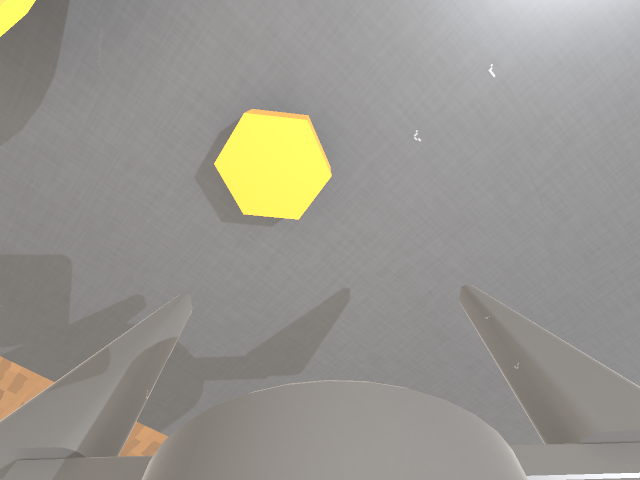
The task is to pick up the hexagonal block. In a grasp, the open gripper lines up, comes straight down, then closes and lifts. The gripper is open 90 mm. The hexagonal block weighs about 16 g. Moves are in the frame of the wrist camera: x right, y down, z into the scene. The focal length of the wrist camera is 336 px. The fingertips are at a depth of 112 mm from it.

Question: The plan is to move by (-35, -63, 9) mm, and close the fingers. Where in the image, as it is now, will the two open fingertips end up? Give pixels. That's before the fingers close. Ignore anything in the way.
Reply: (102, 122) and (351, 112)

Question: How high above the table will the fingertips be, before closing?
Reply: 8 mm

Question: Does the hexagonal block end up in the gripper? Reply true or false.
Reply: false
